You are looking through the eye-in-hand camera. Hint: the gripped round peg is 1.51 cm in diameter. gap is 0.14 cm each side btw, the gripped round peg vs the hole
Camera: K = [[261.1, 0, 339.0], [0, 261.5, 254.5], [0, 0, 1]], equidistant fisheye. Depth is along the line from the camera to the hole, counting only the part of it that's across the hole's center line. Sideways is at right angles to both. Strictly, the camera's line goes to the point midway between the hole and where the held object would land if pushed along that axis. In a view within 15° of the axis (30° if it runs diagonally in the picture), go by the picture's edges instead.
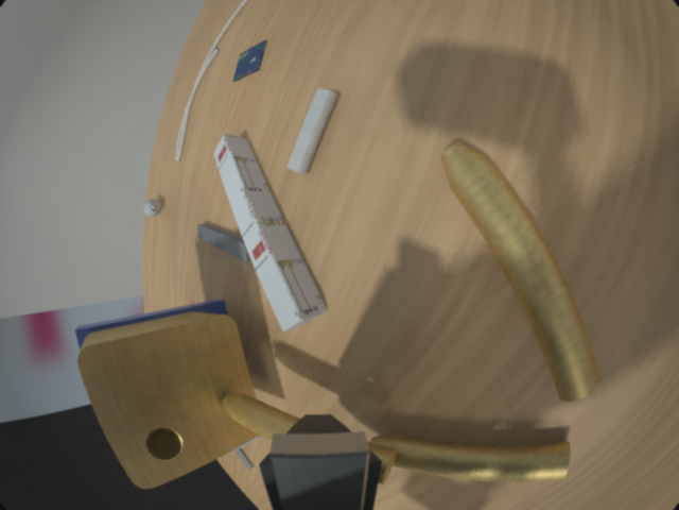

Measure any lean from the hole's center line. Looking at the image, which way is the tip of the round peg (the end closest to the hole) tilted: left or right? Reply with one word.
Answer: left

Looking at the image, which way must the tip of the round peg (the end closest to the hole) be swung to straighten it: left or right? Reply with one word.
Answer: right

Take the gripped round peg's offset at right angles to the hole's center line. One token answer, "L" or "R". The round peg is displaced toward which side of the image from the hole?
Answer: R

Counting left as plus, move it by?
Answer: 41.7 mm

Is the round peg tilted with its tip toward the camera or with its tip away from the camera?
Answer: It's tilted 14.6° with its tip toward the camera.

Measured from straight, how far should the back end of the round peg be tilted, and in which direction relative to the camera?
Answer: 14.6°, toward the camera
